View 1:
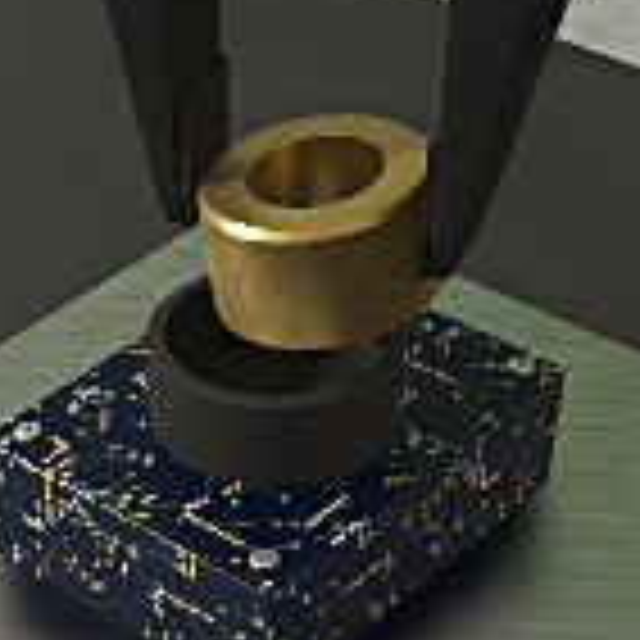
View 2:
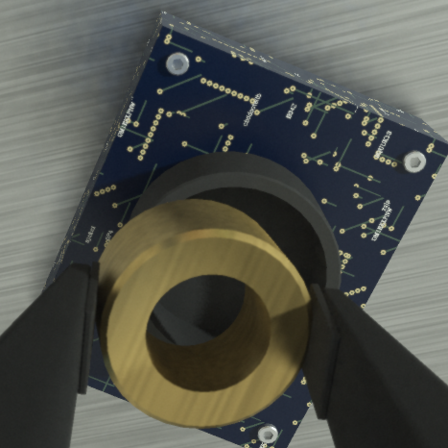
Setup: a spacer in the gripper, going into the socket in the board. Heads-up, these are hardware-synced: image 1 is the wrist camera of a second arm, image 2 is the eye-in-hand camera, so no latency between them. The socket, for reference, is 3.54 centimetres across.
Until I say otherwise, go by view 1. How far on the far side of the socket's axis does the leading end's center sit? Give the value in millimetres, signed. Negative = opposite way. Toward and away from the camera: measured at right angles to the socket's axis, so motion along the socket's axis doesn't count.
-3

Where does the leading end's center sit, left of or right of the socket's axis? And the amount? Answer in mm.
Right, 8 mm

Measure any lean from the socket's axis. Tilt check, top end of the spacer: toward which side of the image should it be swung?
Right

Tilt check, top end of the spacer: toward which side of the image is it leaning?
Left

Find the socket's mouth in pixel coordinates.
[275, 330]

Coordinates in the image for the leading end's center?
[328, 283]

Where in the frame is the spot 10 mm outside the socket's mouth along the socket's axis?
[277, 272]

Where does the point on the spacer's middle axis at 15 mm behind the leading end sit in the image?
[317, 190]

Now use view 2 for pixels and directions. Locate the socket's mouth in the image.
[231, 276]

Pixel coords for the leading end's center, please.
[188, 292]

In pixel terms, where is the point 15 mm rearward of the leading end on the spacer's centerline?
[205, 326]

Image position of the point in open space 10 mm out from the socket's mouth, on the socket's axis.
[235, 298]

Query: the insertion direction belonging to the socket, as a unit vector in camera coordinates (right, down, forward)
[0.07, -0.30, 0.95]

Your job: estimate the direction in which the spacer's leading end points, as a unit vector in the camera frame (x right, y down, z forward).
[-0.07, -0.26, 0.96]

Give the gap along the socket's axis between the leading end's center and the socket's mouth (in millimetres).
10 mm

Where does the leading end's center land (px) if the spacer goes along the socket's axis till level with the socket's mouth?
[186, 270]

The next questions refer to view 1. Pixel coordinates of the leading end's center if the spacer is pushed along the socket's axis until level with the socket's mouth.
[325, 343]
